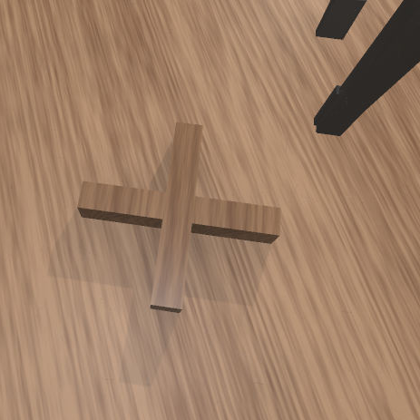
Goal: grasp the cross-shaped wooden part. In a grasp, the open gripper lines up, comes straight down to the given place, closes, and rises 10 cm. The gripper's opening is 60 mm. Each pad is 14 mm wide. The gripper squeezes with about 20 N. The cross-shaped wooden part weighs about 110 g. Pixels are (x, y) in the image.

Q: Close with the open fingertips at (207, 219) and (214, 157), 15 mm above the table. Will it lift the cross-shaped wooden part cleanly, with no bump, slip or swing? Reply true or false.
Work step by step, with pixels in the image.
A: Way in: a finger hits the cross-shaped wooden part at (217, 222).
Answer: false
